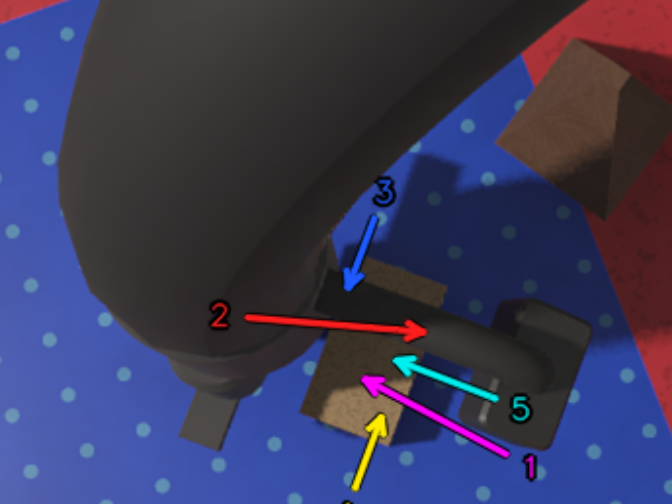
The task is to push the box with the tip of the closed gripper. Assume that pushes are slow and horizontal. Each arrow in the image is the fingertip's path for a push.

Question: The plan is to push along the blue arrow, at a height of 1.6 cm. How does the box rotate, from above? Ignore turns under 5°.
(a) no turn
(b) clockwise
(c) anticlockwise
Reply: c
